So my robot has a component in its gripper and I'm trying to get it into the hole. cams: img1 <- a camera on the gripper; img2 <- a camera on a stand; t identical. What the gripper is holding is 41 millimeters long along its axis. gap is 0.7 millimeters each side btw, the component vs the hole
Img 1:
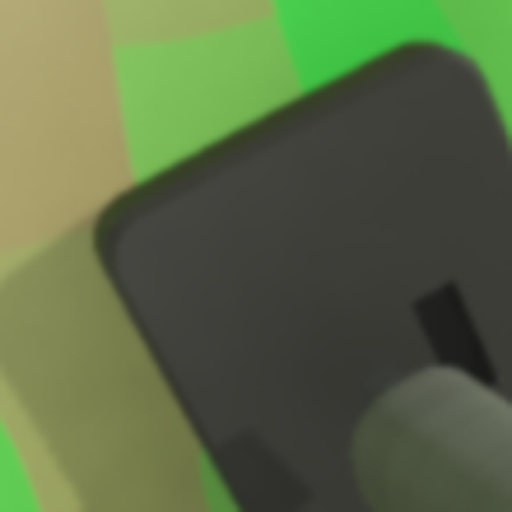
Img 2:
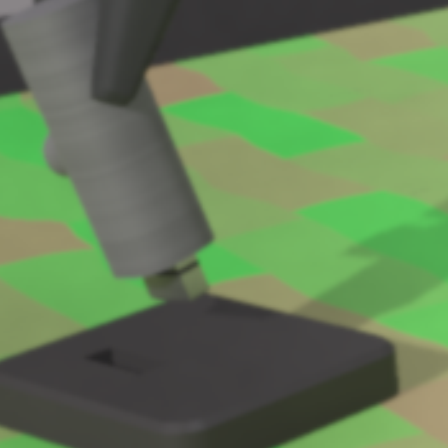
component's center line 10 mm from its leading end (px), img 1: (447, 464)

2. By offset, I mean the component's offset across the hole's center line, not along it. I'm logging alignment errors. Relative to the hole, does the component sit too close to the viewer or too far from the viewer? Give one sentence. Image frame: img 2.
It sits too far from the viewer.
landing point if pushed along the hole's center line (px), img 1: (363, 393)

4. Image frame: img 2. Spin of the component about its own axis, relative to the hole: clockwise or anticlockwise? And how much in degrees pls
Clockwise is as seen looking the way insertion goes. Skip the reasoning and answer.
6° clockwise
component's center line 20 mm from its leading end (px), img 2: (120, 156)

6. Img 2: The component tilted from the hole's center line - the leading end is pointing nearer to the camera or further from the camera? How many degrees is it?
3° nearer

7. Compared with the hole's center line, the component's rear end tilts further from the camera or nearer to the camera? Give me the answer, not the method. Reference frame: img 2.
further
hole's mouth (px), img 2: (125, 360)
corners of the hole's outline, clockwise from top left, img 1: (410, 303), (454, 278), (500, 382), (458, 406)
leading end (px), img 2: (180, 294)
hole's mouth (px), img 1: (456, 343)
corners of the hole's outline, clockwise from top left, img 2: (82, 357), (111, 347), (169, 363), (140, 374)
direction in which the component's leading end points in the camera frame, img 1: [-0.60, -0.43, 0.68]

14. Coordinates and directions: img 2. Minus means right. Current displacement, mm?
-8.1 mm

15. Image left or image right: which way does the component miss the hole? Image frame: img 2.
Image right
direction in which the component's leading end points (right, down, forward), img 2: [0.34, 0.89, 0.30]
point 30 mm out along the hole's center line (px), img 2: (95, 137)
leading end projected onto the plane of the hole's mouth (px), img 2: (186, 338)
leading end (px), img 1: (384, 416)

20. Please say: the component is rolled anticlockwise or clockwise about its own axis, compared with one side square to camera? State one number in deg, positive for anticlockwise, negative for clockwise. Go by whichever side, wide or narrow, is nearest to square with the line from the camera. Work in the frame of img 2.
27

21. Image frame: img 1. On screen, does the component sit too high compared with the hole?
No

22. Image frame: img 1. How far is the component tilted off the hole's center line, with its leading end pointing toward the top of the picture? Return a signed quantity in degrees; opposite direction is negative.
7
